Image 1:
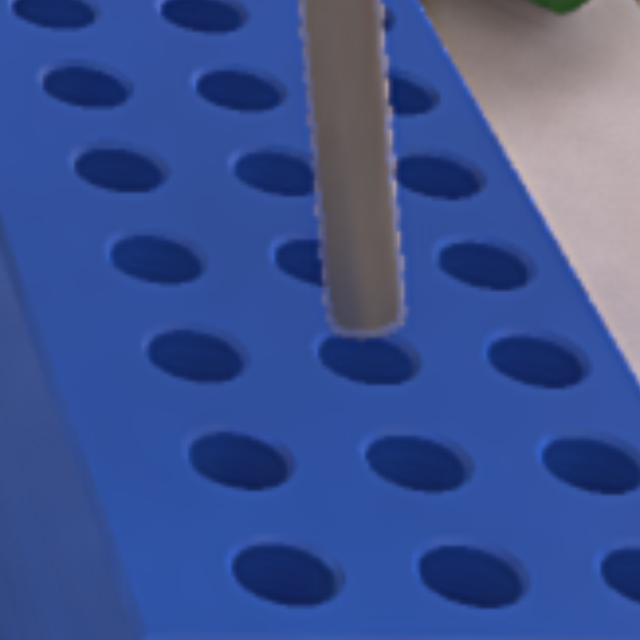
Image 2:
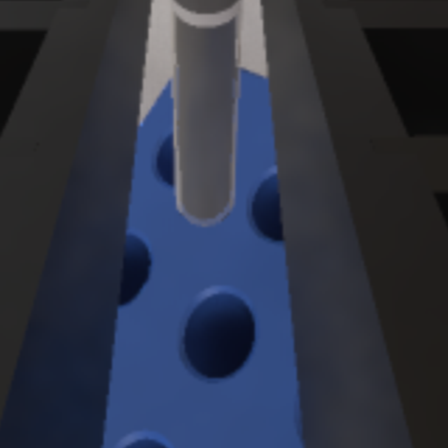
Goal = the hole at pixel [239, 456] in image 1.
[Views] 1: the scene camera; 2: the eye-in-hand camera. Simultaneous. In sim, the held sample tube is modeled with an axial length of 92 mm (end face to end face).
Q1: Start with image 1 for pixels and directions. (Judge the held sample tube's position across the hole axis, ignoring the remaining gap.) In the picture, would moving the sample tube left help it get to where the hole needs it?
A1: Yes

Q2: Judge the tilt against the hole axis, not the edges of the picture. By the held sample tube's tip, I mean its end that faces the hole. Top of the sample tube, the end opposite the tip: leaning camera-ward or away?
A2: Away

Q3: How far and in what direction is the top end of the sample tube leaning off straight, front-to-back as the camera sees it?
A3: 7° away from the camera

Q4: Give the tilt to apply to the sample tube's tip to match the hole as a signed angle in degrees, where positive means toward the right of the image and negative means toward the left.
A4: -18°
